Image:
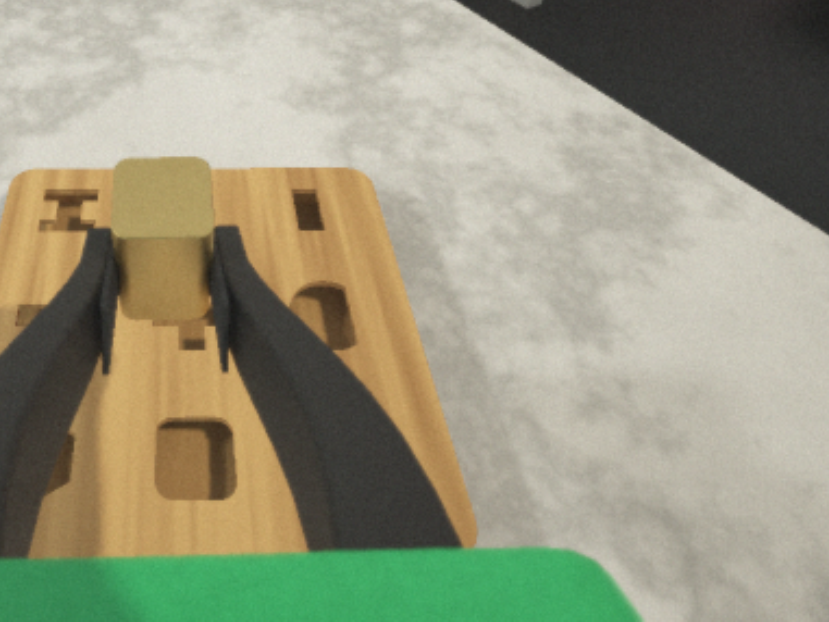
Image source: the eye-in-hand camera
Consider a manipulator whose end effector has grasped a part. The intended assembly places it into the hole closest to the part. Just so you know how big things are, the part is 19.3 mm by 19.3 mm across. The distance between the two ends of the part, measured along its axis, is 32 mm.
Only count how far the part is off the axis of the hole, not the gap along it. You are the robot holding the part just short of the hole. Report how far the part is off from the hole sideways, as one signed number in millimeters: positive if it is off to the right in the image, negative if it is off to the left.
-8.2 mm

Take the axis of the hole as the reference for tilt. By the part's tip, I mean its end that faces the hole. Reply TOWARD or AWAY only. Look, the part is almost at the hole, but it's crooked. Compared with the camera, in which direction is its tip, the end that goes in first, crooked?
AWAY

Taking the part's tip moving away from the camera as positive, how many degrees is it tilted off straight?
6°

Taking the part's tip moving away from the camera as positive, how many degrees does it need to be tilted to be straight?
-6°

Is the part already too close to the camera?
No
